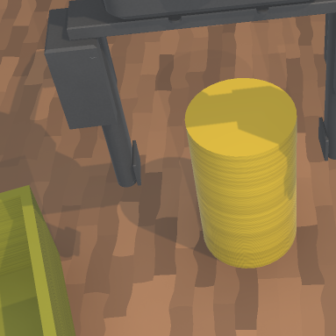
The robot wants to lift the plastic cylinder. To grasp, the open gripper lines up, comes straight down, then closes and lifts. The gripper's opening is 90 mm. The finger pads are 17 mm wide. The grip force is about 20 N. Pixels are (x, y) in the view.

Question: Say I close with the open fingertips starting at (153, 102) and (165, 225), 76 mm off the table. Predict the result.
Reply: The fingers miss it, and close on air.
